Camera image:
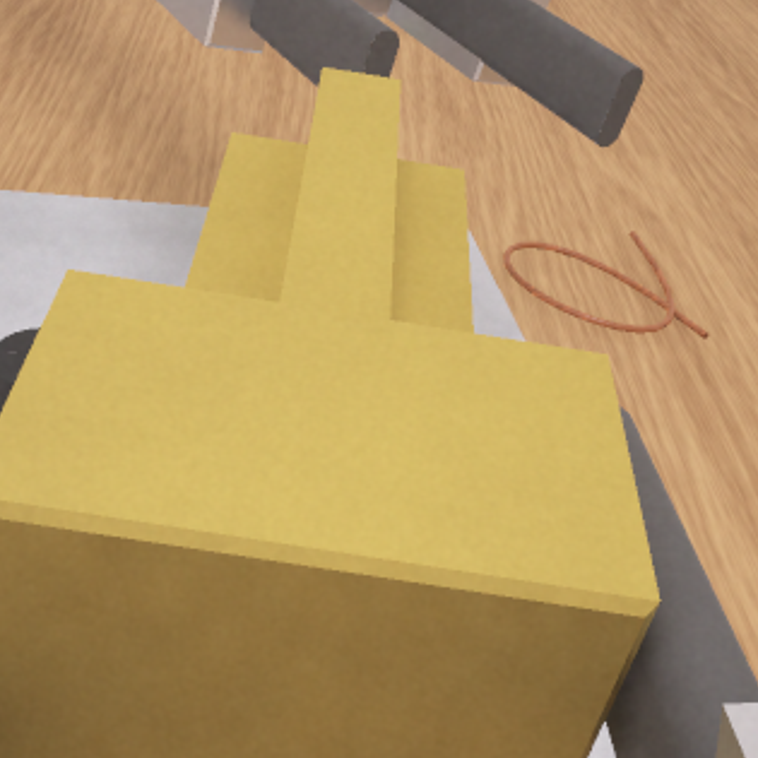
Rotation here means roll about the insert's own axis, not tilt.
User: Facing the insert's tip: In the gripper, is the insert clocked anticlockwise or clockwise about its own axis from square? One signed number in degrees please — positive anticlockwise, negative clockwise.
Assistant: 12

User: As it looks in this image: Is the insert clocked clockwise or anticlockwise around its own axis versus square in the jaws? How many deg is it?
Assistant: clockwise, 12°

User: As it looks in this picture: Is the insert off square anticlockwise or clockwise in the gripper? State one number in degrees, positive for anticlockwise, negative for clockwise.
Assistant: -12
